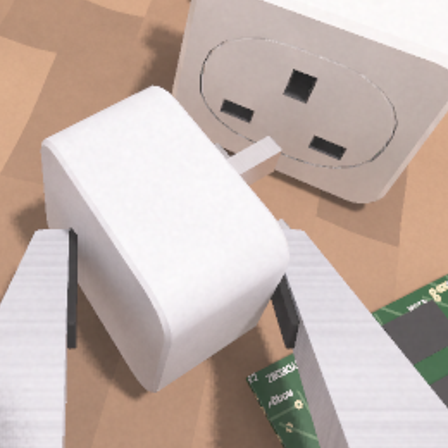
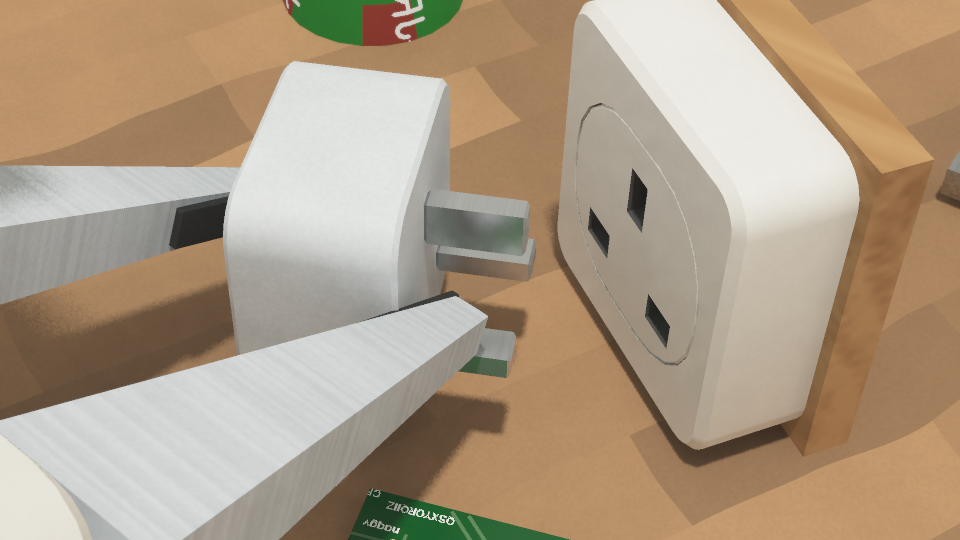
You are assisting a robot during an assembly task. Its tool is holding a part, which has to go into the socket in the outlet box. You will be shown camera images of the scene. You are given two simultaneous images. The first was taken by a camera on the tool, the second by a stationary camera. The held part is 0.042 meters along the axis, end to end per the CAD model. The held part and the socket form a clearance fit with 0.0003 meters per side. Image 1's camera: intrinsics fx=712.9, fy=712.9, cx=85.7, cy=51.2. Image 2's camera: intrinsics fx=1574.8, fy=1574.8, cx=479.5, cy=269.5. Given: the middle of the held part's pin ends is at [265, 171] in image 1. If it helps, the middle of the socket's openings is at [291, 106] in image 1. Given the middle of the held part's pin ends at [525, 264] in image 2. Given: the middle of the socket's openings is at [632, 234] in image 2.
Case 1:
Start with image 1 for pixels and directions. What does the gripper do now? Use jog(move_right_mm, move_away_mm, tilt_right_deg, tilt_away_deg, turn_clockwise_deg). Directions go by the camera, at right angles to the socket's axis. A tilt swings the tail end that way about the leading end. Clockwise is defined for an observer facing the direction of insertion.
jog(0.0, 0.0, 32, 0, 2)
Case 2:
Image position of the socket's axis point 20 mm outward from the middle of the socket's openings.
[264, 176]
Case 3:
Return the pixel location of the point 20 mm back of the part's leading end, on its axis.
[188, 216]
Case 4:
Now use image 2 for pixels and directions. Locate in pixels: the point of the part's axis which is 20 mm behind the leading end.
[401, 247]
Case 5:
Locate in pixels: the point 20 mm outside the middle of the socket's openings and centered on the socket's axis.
[518, 266]
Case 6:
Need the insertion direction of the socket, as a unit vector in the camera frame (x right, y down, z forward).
[0.92, -0.25, 0.28]
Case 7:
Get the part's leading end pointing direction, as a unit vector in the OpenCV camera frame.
[0.99, 0.13, -0.11]
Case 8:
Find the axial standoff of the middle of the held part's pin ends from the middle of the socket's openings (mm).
19 mm
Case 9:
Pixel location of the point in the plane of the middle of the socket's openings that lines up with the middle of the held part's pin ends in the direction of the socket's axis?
[632, 234]
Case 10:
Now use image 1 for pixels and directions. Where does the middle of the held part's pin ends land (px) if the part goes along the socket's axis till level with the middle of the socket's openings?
[291, 106]
